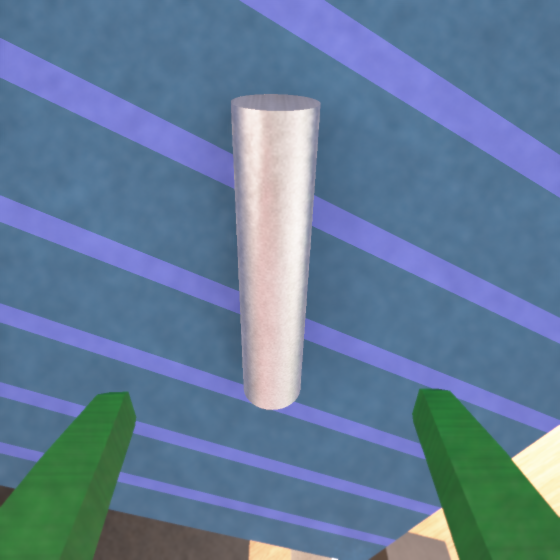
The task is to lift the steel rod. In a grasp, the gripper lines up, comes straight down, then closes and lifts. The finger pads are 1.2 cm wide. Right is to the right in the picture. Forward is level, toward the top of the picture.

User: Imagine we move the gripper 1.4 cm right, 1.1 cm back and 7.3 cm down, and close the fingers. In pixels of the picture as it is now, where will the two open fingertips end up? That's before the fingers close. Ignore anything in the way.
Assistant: (222, 277) and (391, 276)

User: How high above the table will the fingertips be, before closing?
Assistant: 1.2 cm

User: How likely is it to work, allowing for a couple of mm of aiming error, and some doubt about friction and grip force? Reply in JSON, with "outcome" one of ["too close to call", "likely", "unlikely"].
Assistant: {"outcome": "likely"}
